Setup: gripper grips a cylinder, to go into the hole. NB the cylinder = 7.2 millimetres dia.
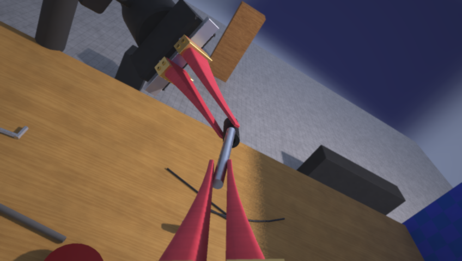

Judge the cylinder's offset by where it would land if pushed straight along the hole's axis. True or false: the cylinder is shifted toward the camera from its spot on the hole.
True
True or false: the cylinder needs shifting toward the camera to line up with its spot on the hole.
False
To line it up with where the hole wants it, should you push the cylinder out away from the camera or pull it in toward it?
Push out
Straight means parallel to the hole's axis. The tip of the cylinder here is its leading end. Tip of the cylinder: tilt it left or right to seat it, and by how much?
Left by 7°
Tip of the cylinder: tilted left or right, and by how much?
Right by 7°
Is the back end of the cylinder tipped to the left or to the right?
left
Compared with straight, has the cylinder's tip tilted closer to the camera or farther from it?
Closer to the camera.
